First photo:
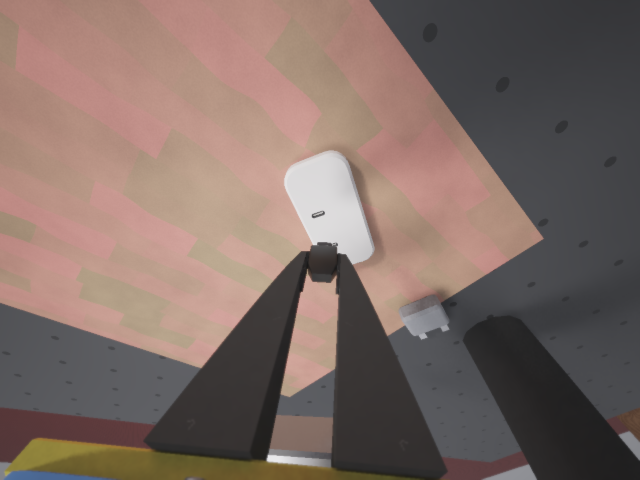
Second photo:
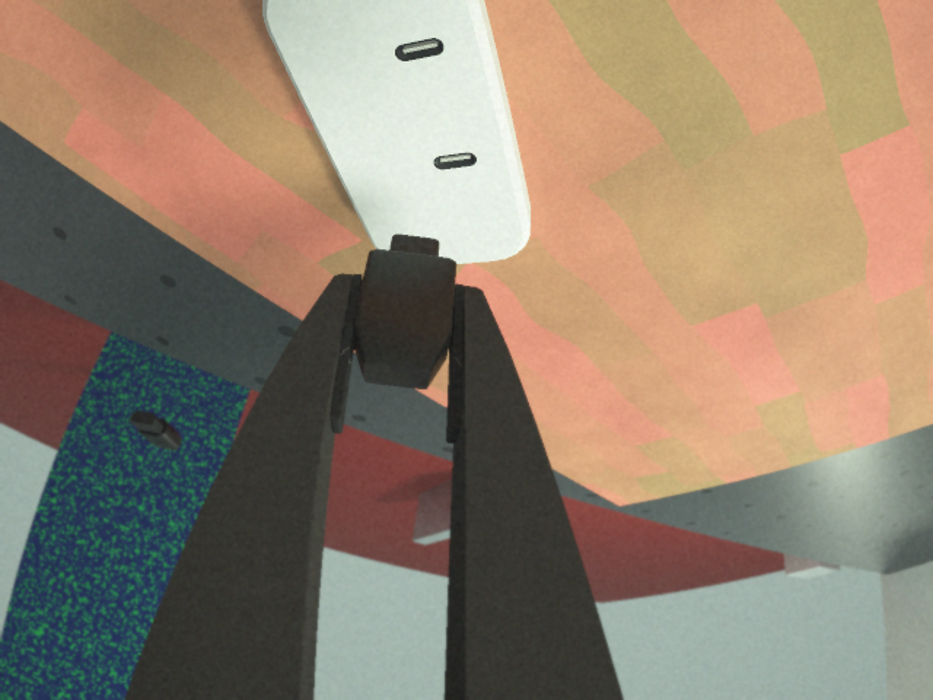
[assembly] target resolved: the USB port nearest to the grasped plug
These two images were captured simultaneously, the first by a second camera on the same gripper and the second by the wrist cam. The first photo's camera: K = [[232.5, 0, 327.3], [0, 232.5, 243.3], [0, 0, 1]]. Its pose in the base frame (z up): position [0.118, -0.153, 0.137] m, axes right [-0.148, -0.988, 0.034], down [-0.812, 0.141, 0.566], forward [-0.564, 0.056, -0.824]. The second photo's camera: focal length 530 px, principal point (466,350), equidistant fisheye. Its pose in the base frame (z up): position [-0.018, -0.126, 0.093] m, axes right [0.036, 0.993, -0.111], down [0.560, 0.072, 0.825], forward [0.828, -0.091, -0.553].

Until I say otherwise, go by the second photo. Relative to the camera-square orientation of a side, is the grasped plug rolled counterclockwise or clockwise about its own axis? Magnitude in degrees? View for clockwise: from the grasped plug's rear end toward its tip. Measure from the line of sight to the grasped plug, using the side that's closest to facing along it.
1° counterclockwise

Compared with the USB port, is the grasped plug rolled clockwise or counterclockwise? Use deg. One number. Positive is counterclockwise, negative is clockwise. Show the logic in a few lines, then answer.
Across its tip, its midline runs from (392,237) to (439,243)
Matched to the USB port, that would run from (393,244) to (438,236)
So it's rolled about 22° clockwise
Answer: -22

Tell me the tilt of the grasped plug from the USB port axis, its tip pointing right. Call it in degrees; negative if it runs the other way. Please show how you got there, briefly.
Tip at (415,240)
20 mm back along its center line: (402,333)
If it were straight, that would be at (393,334)
The difference has a component of 8.8 px right
At about 6.75 px/mm, that's 8.8 / 6.75 = 1.3 mm
Its rear end leans asin(1.3 / 20) = 4° that way, so its tip points left
Answer: -4

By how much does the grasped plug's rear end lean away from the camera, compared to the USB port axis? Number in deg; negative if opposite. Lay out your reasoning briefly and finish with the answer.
Tip at (415,240)
20 mm back along its center line: (402,333)
If it were straight, that would be at (393,334)
The difference has a component of 2.7 px closer to the camera
At about 3.78 px/mm, that's 2.7 / 3.78 = 0.7 mm
Its rear end leans asin(0.7 / 20) = 2° that way, so its tip points farther from the camera
Answer: -2

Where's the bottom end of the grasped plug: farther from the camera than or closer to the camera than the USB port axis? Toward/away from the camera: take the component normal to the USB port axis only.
Closer

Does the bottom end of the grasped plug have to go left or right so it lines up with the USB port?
Right

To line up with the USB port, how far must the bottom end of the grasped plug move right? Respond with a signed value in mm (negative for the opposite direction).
3.8
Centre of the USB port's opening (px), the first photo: (318,214)
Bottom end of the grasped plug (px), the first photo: (324,243)
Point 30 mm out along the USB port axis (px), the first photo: (318,239)
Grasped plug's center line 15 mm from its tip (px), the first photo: (323,261)
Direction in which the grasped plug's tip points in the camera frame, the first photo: [0.03, -0.59, 0.81]
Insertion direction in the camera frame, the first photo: [-0.03, -0.57, 0.82]
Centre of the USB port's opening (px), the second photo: (454,161)
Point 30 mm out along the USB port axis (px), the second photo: (433,261)
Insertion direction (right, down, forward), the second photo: [0.11, -0.83, 0.55]
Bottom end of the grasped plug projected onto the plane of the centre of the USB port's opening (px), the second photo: (440,146)
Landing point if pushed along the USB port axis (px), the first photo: (323,219)

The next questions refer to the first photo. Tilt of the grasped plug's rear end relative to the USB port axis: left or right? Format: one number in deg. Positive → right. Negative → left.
-4

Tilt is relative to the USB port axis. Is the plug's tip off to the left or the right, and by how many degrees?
The right, 4°
